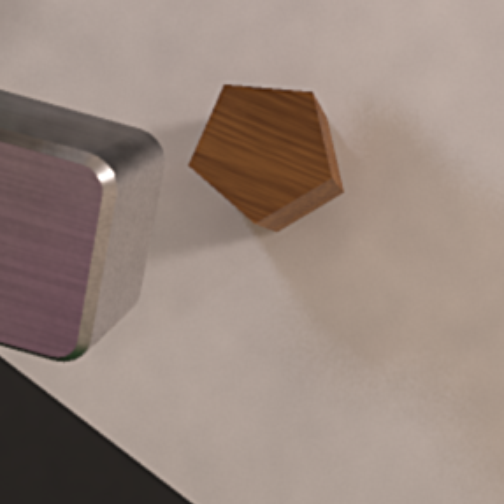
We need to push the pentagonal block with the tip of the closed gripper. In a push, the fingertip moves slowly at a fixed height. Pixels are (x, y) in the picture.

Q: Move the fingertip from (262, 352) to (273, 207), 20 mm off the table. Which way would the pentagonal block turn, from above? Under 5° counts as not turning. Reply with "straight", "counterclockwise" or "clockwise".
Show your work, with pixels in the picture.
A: In the picture, it goes mostly up.
The center of mass is at (273, 158).
The push's line passes through the center of mass.
Pushing up, through the center of mass, slides it with almost no turn.
Answer: straight
